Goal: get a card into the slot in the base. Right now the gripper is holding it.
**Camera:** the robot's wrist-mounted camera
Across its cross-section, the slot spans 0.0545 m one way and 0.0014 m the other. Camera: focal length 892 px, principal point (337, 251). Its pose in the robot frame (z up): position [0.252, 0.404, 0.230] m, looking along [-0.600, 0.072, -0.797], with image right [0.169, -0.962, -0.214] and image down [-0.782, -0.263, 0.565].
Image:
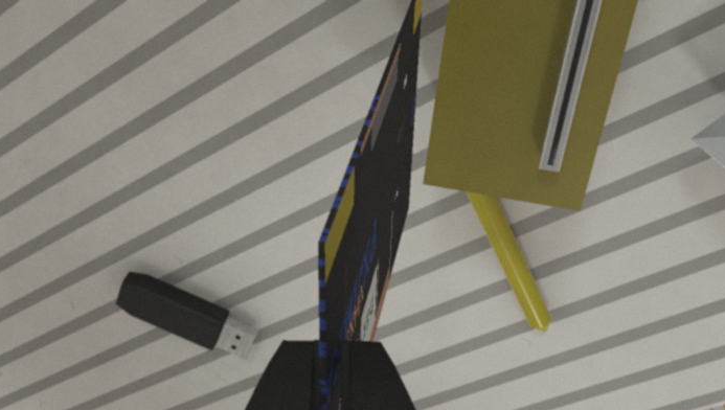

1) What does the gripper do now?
Swing the card's rear end 3 deg nearer to the camera, pivoting on its tip. Roll it 3 deg clockwise, as seen from its rear end. Shift the card 31.6 mm to the right and 13.5 mm nearer to the camera. Then slide it straight in.
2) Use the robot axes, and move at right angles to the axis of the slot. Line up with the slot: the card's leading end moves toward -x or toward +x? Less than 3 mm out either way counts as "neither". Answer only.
+x
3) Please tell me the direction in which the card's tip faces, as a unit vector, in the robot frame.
[0.05, 0.01, -1.00]
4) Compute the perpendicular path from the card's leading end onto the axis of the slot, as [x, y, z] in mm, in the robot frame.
[16.8, -30.0, 0.0]
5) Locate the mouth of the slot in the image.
(577, 51)
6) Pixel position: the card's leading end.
(413, 103)
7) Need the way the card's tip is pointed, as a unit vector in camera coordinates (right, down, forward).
[0.21, -0.60, 0.77]
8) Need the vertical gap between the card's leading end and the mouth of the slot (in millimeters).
7.8
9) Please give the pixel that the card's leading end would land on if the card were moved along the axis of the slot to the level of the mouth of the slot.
(418, 88)
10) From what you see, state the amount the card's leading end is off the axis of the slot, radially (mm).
34.4
